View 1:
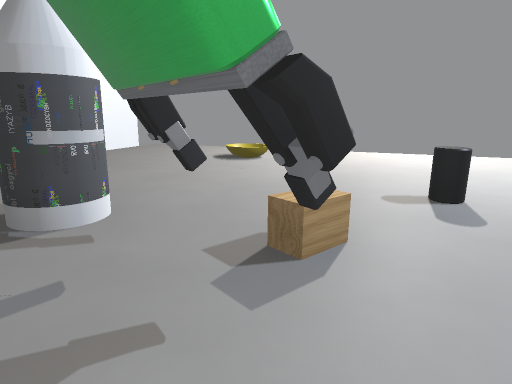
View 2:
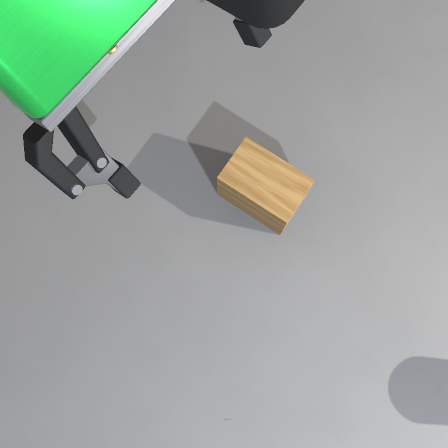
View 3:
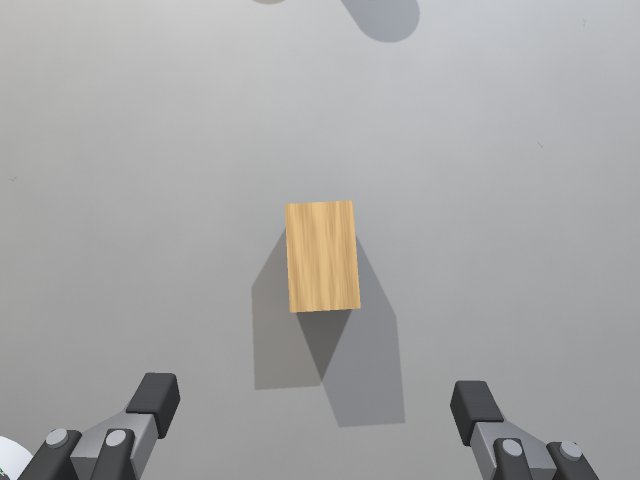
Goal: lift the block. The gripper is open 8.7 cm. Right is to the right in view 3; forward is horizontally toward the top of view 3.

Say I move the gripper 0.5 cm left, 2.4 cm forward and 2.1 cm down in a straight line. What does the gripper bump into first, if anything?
Nothing
